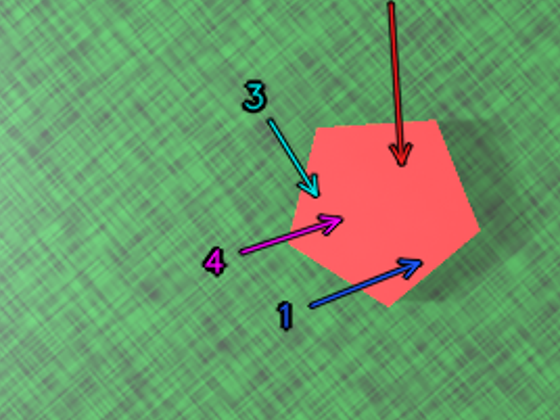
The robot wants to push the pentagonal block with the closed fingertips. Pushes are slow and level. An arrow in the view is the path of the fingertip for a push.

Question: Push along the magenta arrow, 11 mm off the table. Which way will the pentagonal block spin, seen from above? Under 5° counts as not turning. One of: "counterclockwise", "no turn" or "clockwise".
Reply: no turn

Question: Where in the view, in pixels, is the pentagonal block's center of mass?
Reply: (380, 205)

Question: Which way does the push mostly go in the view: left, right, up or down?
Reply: right

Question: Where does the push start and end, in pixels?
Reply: From (241, 252) to (339, 219)
